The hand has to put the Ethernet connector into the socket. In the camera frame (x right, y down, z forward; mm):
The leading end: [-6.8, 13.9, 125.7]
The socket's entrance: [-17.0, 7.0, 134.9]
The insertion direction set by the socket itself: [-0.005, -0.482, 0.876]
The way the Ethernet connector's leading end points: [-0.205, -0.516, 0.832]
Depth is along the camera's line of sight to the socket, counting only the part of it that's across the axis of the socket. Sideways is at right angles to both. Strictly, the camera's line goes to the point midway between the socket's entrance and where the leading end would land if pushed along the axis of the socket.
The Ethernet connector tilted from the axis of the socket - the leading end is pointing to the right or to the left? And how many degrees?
left, 11.9°
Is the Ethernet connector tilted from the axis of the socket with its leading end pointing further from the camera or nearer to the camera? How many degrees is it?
nearer, 1.1°
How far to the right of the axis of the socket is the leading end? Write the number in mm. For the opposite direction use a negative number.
10.2
